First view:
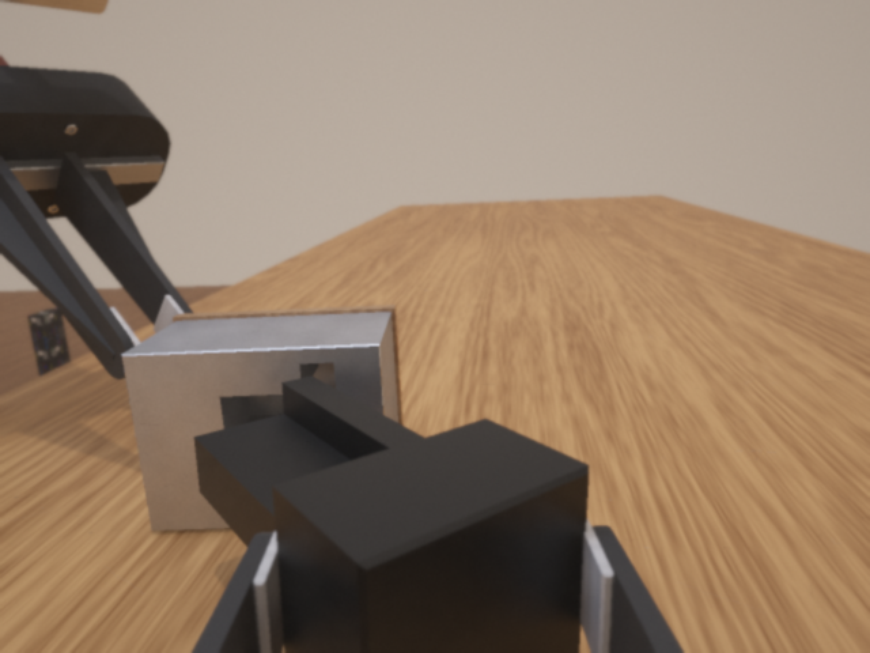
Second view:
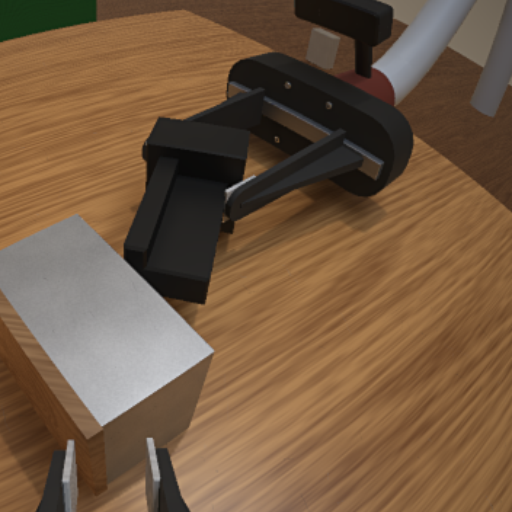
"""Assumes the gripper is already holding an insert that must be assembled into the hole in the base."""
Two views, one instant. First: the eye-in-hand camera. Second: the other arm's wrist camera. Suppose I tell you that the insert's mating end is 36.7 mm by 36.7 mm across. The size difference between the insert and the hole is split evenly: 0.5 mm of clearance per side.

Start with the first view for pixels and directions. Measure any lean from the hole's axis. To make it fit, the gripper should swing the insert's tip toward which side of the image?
Right
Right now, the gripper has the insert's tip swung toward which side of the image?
Left
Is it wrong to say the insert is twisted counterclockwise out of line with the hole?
Yes
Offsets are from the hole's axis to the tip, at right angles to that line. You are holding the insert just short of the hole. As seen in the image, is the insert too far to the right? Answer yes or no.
No
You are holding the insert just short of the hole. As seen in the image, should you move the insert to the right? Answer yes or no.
Yes
